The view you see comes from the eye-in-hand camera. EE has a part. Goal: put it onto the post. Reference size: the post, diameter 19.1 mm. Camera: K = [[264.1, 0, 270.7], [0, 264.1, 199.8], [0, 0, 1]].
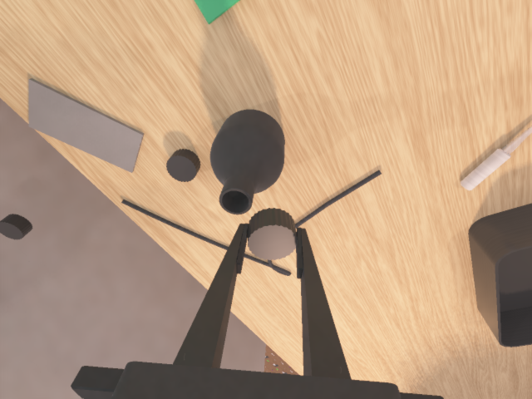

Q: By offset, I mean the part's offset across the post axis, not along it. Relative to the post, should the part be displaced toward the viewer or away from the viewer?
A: Toward the viewer
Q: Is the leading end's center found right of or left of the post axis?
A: right
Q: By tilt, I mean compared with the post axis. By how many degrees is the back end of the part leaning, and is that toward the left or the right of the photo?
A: 6°, toward the right.
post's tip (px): (235, 202)
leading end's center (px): (271, 225)
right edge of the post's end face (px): (252, 204)
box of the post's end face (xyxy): [218, 188, 252, 215]
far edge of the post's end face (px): (233, 214)
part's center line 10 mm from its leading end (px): (272, 239)
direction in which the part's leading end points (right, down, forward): [-0.05, -0.60, 0.80]
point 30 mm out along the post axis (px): (225, 239)
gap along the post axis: 12 mm
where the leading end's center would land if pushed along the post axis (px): (272, 212)
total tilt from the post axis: 6 deg
